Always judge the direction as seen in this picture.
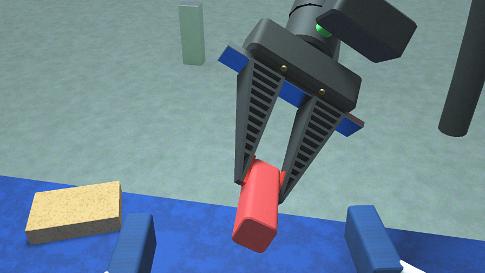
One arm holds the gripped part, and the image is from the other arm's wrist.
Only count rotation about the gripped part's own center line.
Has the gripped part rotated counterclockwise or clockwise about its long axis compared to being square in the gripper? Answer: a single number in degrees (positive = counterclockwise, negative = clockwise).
5

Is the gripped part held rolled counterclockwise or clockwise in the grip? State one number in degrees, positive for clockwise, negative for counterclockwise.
-5
